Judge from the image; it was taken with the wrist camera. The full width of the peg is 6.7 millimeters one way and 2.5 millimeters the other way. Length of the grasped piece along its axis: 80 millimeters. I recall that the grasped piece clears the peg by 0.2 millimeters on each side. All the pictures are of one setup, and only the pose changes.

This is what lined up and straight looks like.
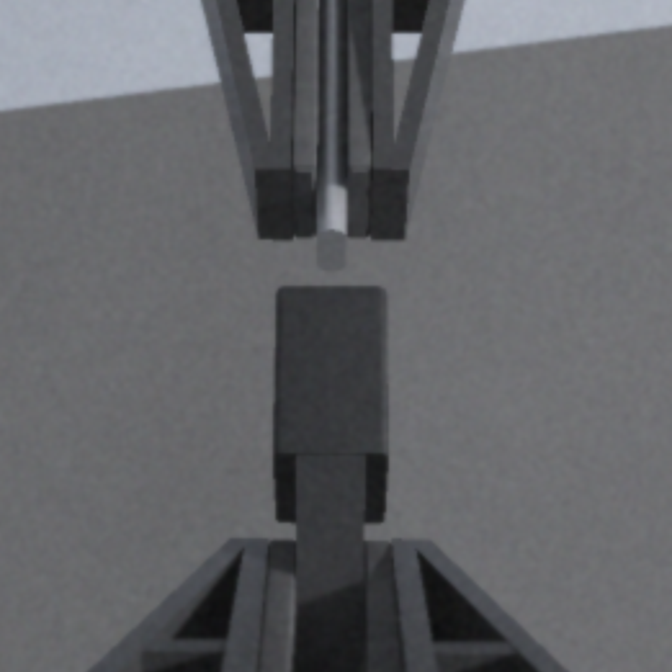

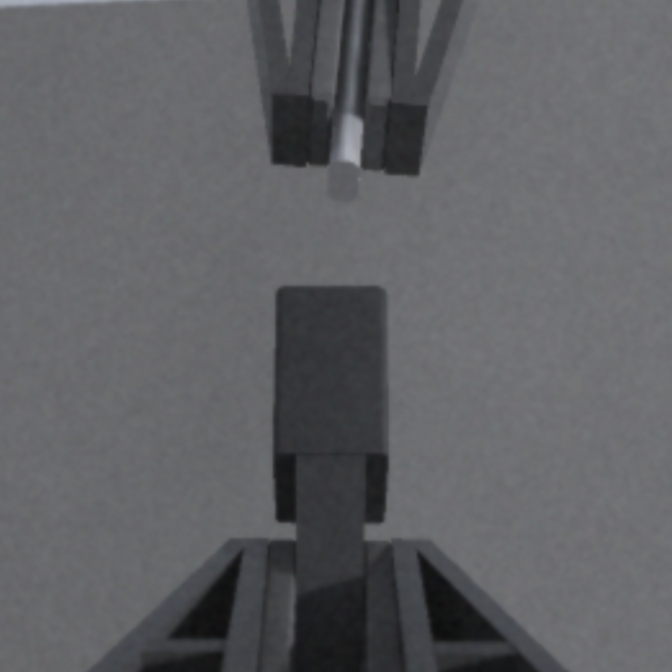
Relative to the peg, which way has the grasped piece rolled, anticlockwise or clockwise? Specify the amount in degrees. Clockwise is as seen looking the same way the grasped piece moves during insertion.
1.7° anticlockwise
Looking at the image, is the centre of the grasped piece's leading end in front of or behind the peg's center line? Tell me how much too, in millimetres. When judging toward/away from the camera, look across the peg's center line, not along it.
4.2 mm behind
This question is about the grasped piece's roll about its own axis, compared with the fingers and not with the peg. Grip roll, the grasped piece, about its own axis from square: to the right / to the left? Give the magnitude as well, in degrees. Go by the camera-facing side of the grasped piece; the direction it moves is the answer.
0.0°

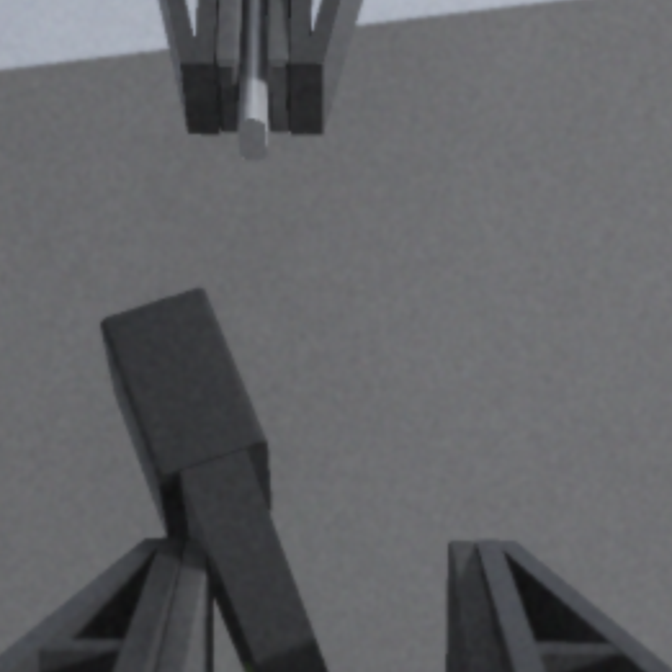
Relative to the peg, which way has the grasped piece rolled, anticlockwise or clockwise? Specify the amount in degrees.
0.0°
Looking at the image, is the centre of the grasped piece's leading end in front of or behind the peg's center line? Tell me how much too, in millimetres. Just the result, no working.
4.7 mm in front
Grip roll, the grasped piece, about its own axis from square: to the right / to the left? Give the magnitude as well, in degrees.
0.1° left

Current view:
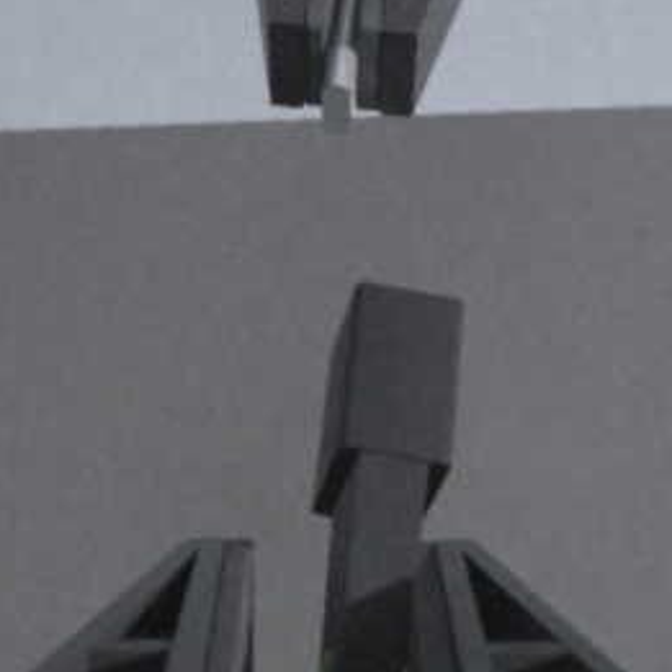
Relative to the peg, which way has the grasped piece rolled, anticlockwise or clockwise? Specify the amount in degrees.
10.1° clockwise
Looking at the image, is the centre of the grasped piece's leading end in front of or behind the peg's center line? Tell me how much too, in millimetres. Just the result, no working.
4.1 mm behind
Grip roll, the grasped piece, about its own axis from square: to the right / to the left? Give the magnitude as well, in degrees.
10.0° right

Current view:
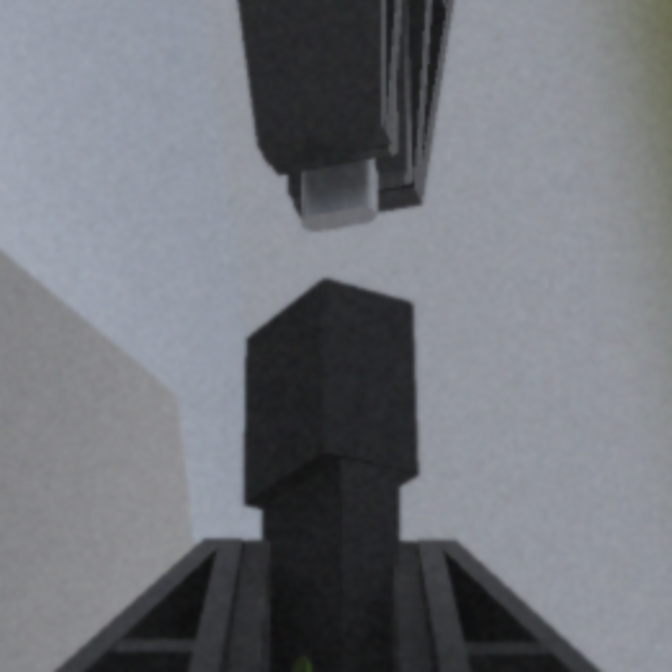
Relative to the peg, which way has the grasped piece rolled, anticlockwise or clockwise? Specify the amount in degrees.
40.8° anticlockwise
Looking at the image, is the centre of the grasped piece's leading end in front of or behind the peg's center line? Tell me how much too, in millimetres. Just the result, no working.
0.9 mm in front
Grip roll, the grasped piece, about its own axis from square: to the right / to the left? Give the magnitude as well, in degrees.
31.1° right

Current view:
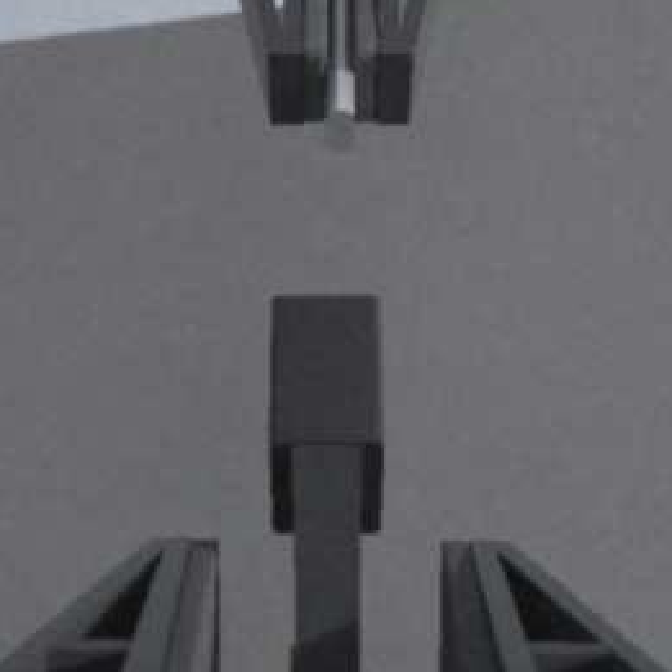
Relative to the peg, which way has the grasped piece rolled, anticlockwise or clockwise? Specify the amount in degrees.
0.0°
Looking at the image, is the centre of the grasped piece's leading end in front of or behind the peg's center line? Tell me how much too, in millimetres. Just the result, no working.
0.3 mm behind
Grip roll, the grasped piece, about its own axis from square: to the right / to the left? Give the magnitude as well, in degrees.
0.1° left

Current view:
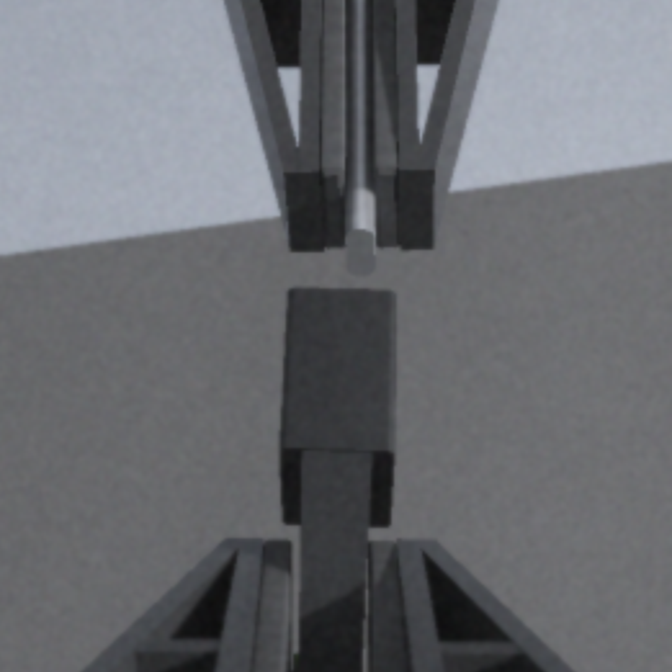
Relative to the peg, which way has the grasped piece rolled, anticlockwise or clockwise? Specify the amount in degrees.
2.2° clockwise
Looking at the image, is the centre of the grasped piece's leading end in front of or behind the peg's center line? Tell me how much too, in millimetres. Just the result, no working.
1.1 mm in front
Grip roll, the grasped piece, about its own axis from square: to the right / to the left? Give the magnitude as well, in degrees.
0.0°
